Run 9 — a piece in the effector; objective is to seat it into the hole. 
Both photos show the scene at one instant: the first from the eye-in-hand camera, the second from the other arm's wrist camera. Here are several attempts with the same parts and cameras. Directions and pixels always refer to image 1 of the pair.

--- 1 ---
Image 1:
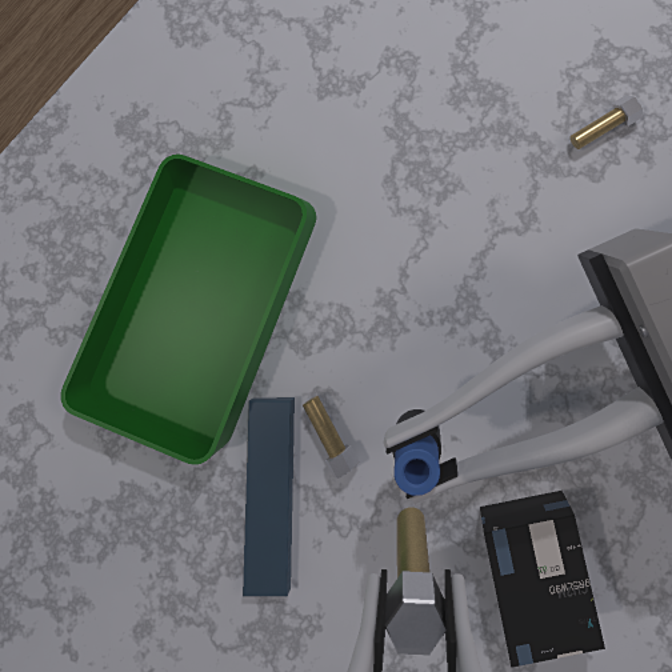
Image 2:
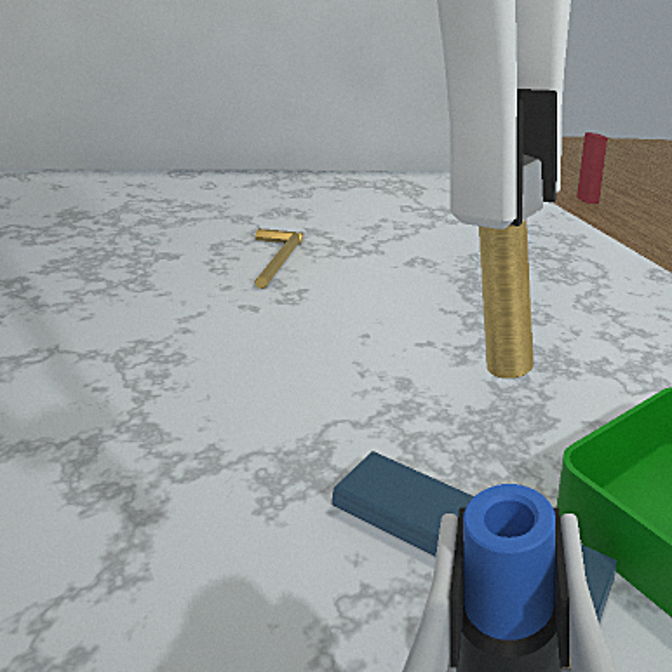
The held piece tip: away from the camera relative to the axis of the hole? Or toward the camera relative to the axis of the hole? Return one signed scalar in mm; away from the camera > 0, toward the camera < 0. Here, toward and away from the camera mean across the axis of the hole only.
0.7
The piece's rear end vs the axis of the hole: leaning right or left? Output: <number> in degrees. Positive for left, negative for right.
-3.0
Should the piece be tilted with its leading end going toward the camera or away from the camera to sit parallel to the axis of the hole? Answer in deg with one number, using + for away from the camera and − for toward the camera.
1.8
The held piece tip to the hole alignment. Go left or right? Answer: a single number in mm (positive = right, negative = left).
2.0
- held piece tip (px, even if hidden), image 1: (410, 520)

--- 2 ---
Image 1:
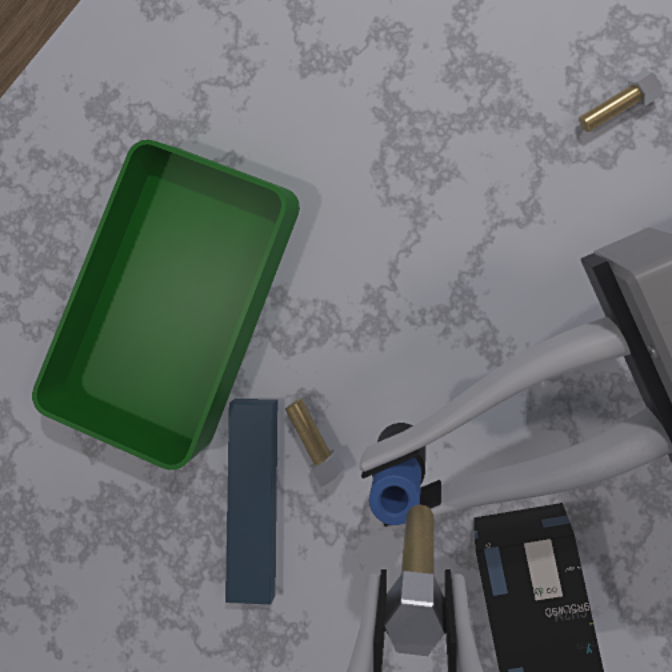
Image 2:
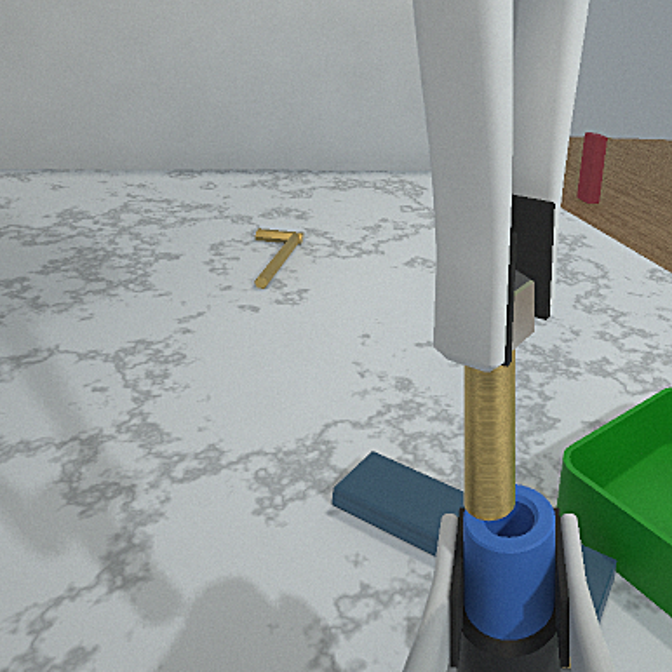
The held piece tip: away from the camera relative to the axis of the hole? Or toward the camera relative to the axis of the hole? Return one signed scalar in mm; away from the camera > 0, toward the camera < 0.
-1.2
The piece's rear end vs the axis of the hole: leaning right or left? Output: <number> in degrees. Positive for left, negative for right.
0.0
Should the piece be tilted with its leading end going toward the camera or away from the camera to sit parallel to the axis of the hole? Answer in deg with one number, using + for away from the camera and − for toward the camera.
0.0
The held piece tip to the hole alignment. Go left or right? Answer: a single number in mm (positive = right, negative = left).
-9.6
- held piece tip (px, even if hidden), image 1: (420, 517)

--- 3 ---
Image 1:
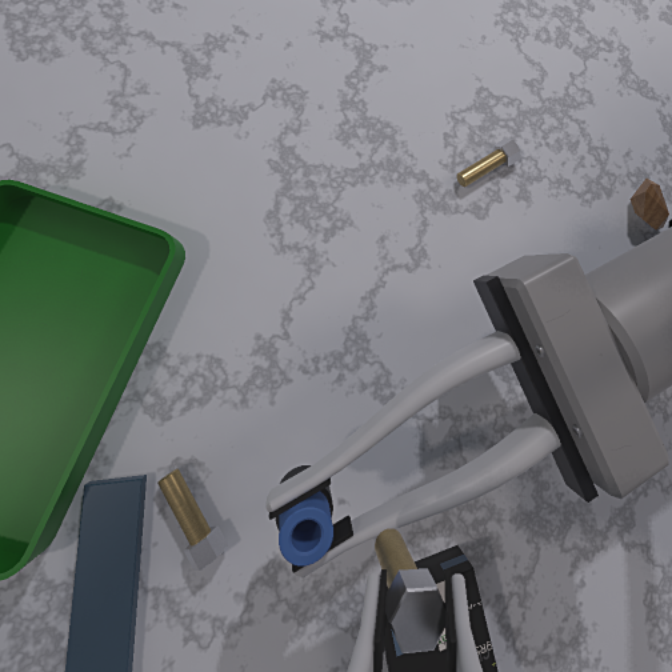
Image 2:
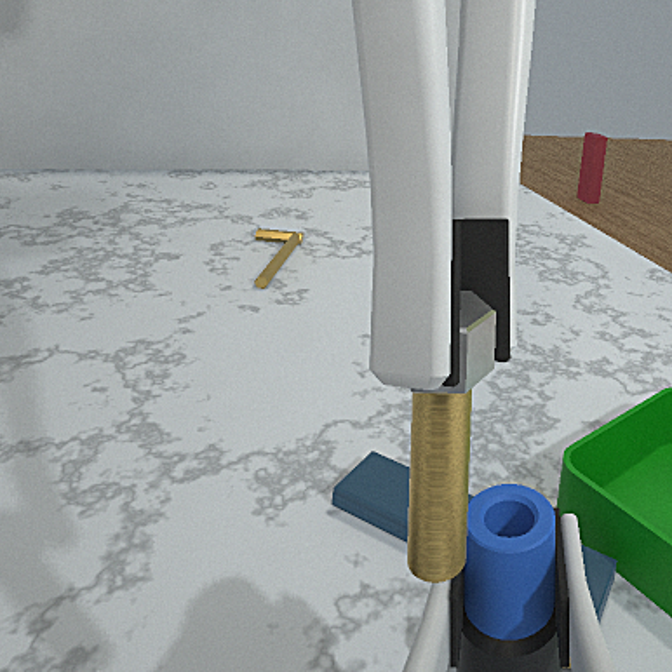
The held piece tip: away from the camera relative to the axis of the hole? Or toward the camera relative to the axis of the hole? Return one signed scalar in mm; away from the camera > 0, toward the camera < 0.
7.3
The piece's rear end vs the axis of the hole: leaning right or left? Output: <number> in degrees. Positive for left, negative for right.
-0.6
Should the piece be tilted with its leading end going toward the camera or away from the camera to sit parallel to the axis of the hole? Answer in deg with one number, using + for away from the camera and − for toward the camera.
-2.3
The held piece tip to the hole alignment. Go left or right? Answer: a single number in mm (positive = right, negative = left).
-25.7
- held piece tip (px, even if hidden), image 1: (388, 543)

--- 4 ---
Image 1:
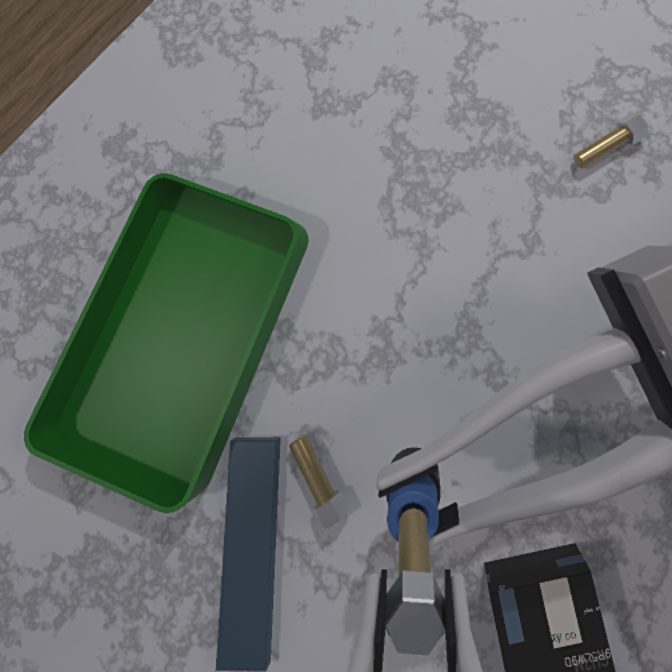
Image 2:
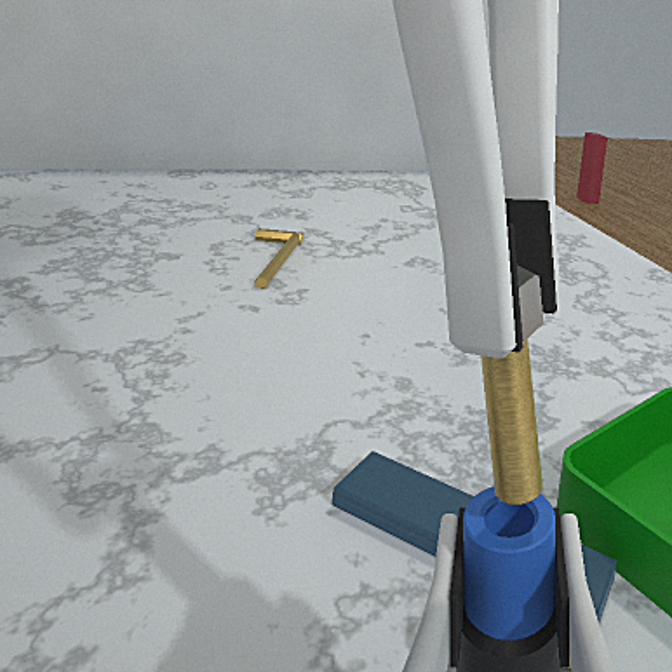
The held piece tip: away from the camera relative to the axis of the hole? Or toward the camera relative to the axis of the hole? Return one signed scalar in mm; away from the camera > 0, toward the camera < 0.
-2.2
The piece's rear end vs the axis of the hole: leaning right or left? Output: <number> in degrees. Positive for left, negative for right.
-1.6
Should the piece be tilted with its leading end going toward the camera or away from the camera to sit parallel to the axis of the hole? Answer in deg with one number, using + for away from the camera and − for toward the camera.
5.6
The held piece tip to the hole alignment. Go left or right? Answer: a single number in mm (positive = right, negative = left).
-0.2
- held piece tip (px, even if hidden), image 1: (413, 522)

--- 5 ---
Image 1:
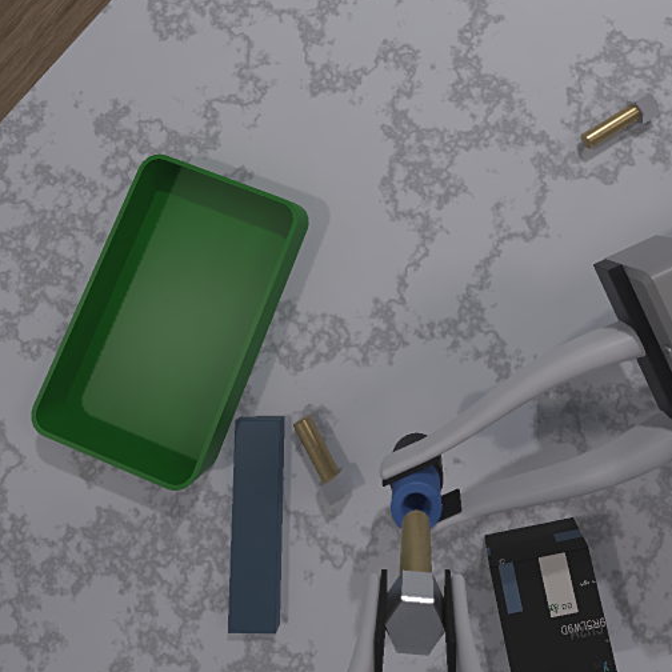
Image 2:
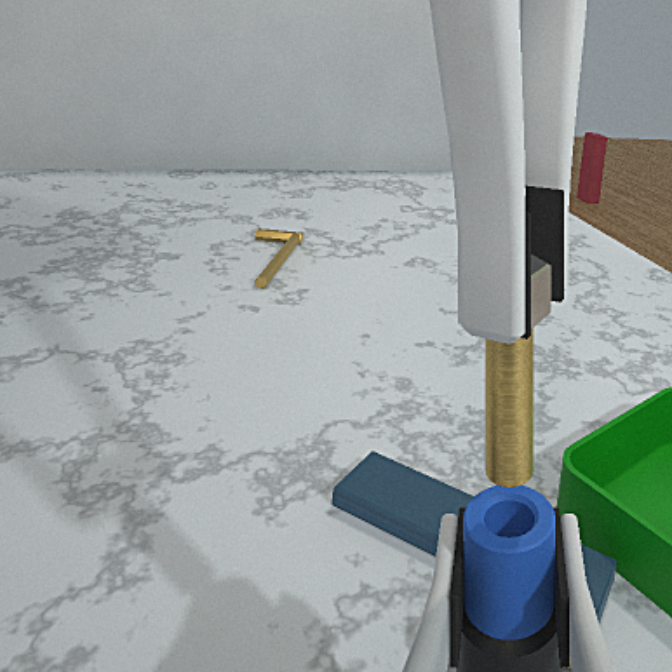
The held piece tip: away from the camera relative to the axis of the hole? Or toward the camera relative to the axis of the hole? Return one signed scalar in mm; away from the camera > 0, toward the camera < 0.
0.0
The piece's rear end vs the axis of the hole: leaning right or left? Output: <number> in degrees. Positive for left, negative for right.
0.0
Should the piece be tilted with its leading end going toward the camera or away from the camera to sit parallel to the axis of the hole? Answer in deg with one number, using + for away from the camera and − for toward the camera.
0.0
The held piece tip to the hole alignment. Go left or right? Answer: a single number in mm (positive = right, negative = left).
0.0
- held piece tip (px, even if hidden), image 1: (416, 523)
